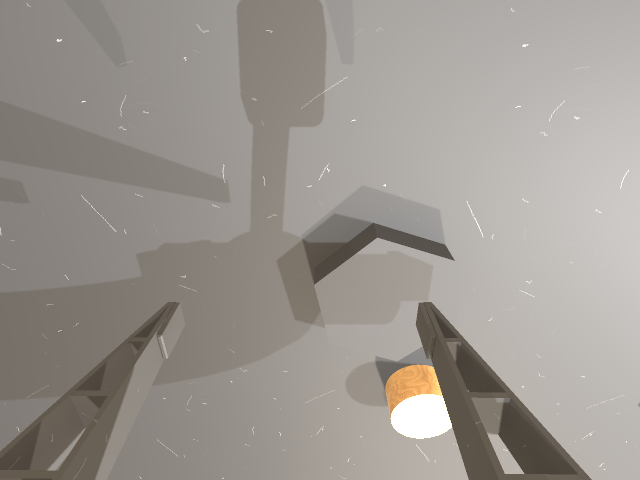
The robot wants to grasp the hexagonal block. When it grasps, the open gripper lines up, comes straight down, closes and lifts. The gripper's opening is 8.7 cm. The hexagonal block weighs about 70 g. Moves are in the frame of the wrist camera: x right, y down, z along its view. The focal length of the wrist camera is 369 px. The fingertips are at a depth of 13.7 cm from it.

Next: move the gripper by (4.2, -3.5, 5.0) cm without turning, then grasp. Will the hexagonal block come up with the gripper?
No.

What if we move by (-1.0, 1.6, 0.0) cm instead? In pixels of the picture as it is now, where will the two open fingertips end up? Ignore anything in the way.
(156, 357) and (390, 357)

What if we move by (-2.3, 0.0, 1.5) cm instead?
(140, 305) and (350, 305)

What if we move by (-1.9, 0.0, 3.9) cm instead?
(174, 297) and (356, 297)

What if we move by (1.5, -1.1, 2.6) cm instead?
(238, 277) and (435, 277)

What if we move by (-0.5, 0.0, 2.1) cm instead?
(190, 303) and (392, 303)

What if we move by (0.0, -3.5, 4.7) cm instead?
(218, 225) and (392, 225)

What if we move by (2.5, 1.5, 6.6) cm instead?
(272, 316) and (430, 317)
